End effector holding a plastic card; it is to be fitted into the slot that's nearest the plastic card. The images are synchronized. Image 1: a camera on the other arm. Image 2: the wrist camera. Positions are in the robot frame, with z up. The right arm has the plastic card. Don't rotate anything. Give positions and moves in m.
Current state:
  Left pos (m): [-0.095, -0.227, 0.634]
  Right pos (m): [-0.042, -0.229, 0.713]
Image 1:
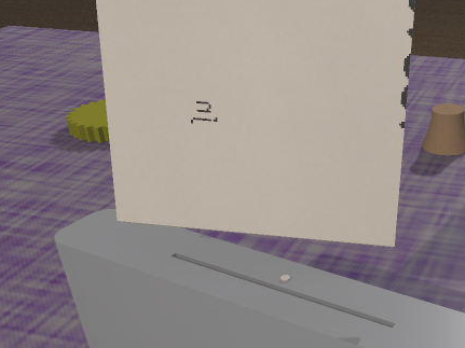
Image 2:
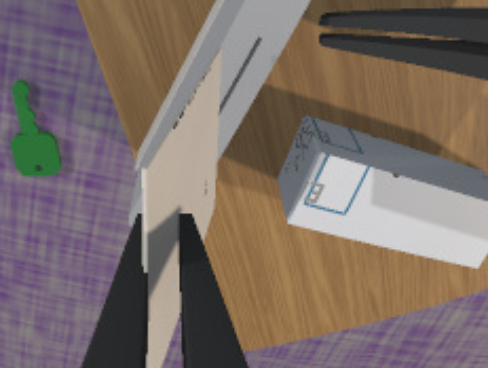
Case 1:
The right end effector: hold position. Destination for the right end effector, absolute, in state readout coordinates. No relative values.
[-0.042, -0.229, 0.713]
